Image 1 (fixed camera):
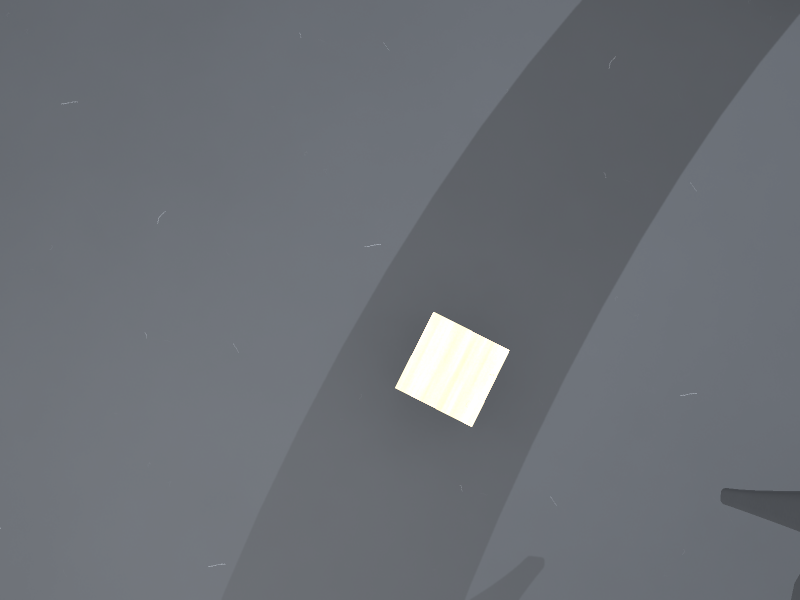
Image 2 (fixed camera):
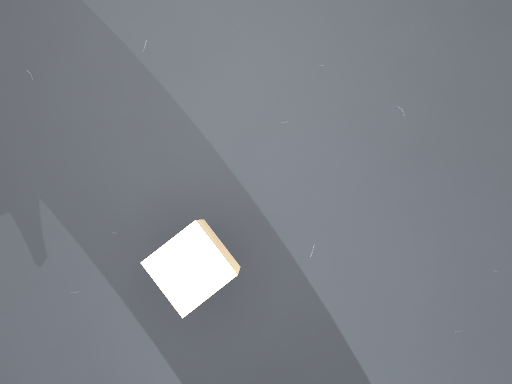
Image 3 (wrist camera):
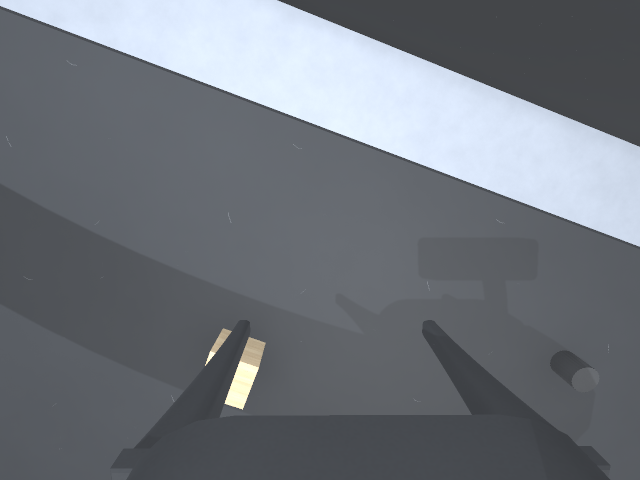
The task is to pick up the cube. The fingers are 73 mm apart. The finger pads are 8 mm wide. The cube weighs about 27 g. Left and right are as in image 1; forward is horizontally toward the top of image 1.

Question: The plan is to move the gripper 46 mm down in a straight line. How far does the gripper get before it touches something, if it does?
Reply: All the way
